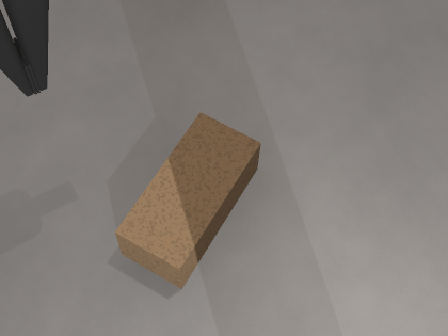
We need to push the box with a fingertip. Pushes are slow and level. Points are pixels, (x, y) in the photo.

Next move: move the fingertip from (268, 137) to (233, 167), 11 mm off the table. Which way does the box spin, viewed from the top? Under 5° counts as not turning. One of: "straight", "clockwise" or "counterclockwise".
straight
